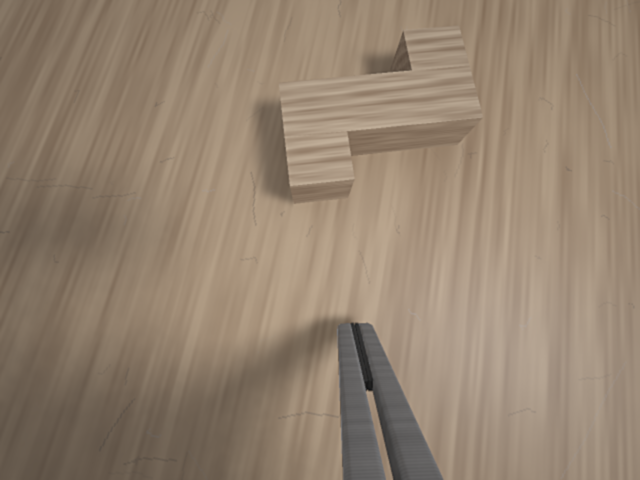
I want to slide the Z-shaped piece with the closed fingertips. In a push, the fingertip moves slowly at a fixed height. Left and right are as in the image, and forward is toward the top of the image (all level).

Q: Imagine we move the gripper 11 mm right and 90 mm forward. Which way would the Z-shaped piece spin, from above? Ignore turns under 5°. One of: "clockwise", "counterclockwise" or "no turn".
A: no turn

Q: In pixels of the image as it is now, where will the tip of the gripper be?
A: (374, 122)

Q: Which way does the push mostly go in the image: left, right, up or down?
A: up
